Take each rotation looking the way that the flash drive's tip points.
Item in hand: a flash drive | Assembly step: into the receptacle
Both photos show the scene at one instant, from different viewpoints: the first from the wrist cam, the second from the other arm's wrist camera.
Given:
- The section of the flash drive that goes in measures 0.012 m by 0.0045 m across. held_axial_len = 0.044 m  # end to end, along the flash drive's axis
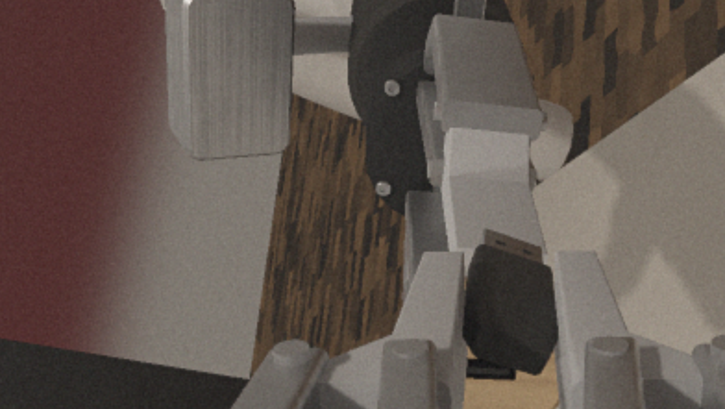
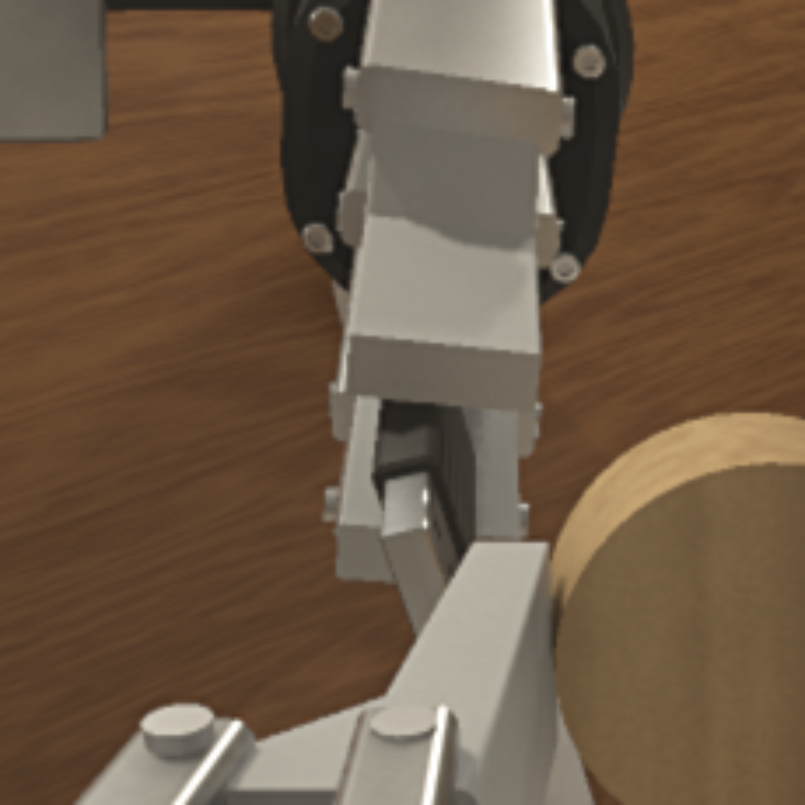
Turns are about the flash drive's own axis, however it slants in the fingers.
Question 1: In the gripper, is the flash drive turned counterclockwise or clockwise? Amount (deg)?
Clockwise, 20.5°
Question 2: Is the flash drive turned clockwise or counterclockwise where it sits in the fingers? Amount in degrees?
Clockwise, 20.5°
